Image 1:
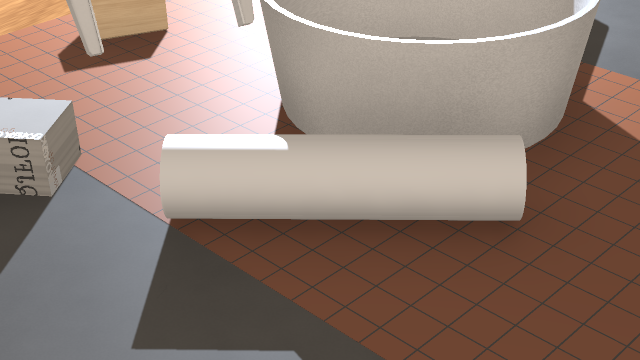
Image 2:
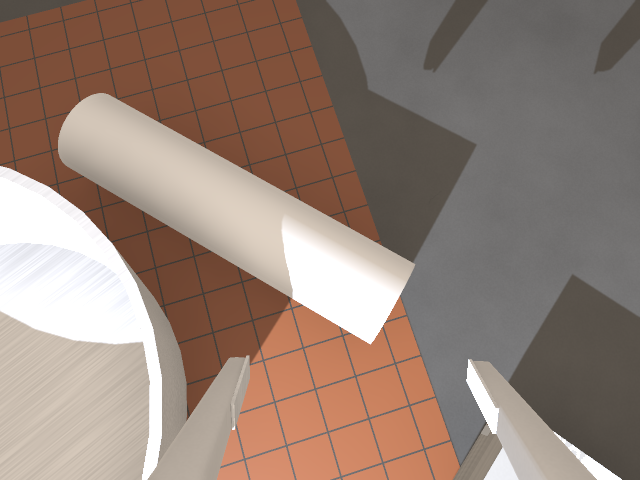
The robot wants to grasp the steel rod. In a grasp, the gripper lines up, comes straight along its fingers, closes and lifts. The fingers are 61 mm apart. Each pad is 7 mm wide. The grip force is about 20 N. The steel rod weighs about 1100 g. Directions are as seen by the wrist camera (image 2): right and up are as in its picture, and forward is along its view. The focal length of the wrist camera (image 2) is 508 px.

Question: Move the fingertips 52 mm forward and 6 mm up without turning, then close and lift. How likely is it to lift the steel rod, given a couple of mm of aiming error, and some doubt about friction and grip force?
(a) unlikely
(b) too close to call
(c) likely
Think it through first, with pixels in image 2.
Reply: Open fingertips: (267, 317) and (427, 319)
Their height above the table: 19 mm
Way in: clear.
The fingers overlap it by 13 mm from their tips.
They meet a corner or a slope.
That's too steep for friction to hold.
Answer: a
